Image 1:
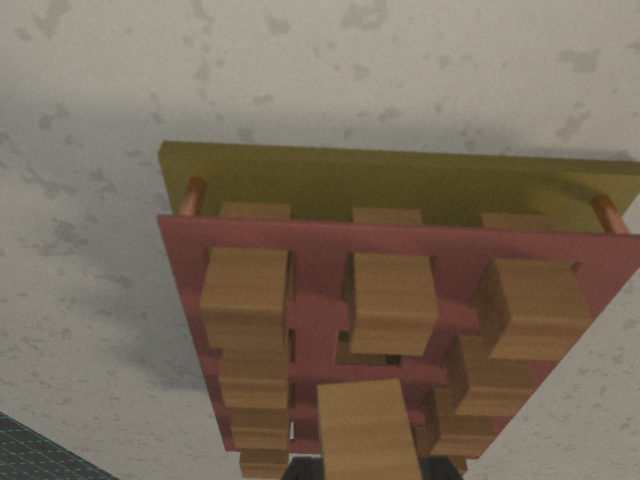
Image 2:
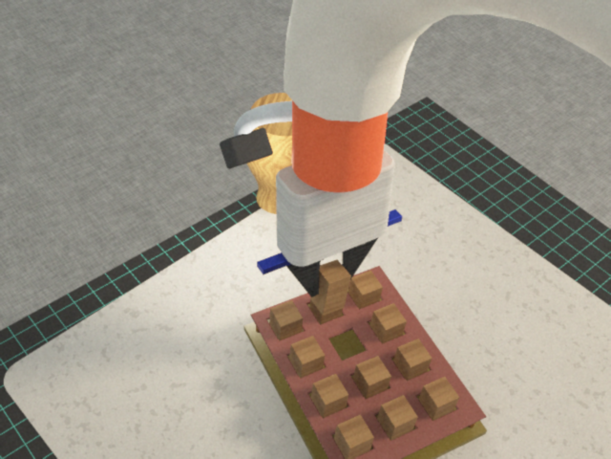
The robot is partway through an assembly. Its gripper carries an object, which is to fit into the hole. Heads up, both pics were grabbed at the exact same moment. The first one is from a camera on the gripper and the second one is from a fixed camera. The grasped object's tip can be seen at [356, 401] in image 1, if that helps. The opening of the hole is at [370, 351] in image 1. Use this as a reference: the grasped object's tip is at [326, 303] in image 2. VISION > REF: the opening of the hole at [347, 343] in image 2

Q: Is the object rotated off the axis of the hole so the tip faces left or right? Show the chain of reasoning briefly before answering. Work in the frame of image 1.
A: Tip at [356, 401]
10 mm back along its center line: [362, 441]
If it were straight, that would be at [357, 442]
The difference has a component of 4.6 px right
At about 4.27 px/mm, that's 4.6 / 4.27 = 1.1 mm
Its tail end leans asin(1.1 / 10) = 6° that way, so its tip points left
Answer: left

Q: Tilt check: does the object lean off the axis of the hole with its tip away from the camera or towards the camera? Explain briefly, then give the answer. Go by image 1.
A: If it were straight, the object would be seen about 66° from end-on
It's seen about 62° from end-on
Its tail end leans 66 - 62 = 4° towards the camera, so its tip points away from the camera
Answer: away

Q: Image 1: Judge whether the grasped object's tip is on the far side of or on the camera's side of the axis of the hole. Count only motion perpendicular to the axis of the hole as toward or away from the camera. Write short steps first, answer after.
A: Image 1: tip at [356, 401], hole at [370, 351]
Image 2: tip at [326, 303], hole at [347, 343]
Let g be the gap along the axis, d the offset away from image 1's camera, and s the offset to the right in image 1
s ≈ -4.8 mm
In image 1 it looks 12.0 mm out along the axis: 0.87 g + 0.49 d + 0.01 s = 12.0
In image 2 it looks 27.3 mm out along the axis: 0.55 g - 0.58 d + 0.61 s = 27.3
Solving: g = 28.2 mm, d = -25.4 mm
Answer: camera's side

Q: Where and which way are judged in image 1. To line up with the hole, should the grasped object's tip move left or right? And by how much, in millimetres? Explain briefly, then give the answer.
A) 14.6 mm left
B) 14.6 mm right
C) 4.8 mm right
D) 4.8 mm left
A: Tip at [356, 401], hole at [370, 351]
Gap along the axis ≈ 28.3 mm
Pushed straight in, it lands at [352, 307]
Its miss has a component of 15.4 px left
Scale that way ≈ 3.24 px/mm
Offset = 15.4 / 3.24 = 4.8 mm
Answer: C
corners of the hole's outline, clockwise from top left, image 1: [339, 332], [410, 334], [398, 369], [334, 366]
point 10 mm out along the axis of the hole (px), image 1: [372, 379]
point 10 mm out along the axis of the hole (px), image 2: [348, 337]
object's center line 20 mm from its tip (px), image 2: [330, 285]
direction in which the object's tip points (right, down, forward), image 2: [-0.11, 0.74, 0.67]
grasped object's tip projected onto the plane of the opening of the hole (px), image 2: [323, 323]

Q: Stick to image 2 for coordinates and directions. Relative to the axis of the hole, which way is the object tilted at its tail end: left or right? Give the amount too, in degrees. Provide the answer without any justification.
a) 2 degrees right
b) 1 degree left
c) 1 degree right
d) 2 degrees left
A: a

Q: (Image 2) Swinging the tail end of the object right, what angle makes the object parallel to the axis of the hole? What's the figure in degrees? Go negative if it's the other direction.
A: -2
